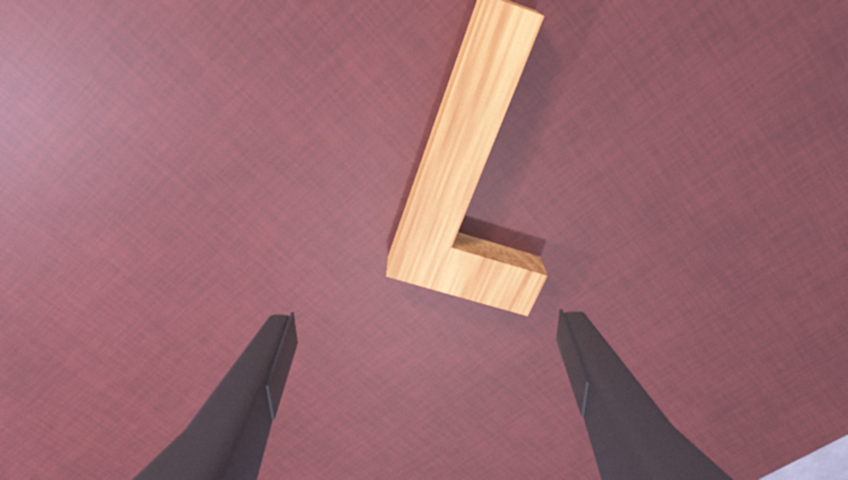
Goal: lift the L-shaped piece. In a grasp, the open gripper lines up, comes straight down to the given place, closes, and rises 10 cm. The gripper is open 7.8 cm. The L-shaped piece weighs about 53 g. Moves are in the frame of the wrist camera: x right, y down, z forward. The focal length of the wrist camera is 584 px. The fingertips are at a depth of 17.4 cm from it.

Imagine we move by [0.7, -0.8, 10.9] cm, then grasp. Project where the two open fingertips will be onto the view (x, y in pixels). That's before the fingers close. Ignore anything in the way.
[359, 277] and [520, 275]

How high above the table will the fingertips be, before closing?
2.2 cm

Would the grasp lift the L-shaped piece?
No.
